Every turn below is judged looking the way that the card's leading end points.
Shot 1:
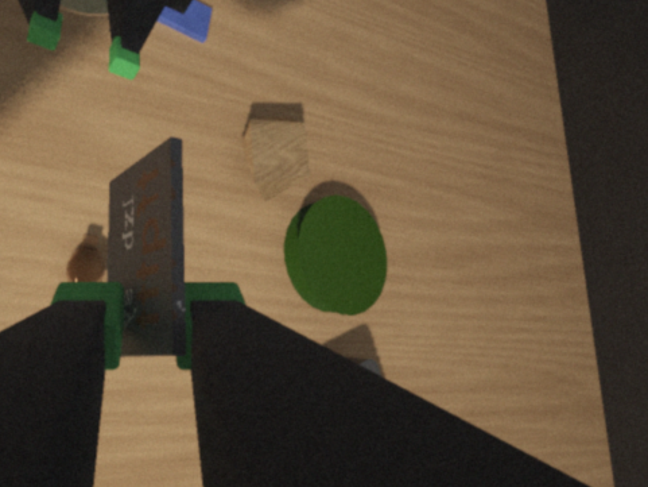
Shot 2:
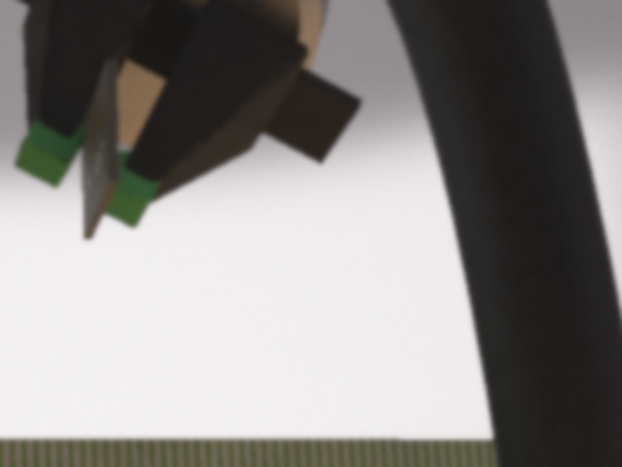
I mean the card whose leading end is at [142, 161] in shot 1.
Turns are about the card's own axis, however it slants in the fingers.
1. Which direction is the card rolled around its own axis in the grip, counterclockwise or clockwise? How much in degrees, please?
26.5° clockwise
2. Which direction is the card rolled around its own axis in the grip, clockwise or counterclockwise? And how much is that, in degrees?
26.5° clockwise
